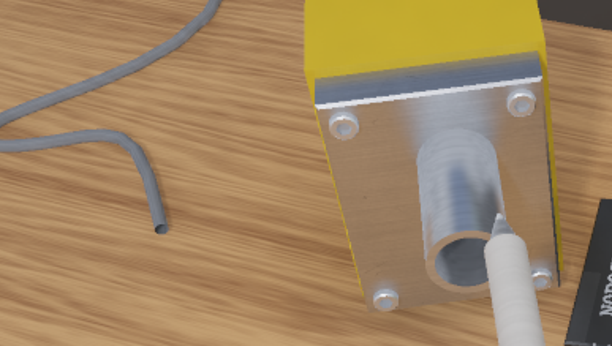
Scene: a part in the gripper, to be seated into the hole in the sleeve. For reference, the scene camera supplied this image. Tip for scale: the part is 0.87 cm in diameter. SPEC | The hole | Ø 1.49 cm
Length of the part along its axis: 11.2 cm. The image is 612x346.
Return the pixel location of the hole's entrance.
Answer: (468,262)
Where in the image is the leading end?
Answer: (499,214)
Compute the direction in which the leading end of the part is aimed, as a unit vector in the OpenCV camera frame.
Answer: [-0.16, -0.71, 0.69]
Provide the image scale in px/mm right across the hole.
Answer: 4.6
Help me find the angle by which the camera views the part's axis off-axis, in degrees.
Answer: 40
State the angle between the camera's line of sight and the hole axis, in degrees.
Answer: 44
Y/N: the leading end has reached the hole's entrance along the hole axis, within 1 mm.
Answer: Yes
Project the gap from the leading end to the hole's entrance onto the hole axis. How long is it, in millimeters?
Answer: 0.2 mm
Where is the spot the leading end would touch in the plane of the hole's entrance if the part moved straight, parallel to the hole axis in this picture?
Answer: (499,214)
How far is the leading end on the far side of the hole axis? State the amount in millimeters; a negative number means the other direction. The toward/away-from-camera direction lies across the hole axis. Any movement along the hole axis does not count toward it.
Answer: -13.1
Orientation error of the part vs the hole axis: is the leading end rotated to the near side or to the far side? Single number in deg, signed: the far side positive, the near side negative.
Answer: 2
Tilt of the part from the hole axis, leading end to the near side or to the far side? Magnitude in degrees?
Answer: 2° to the far side
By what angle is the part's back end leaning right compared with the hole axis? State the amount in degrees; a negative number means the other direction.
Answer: 1
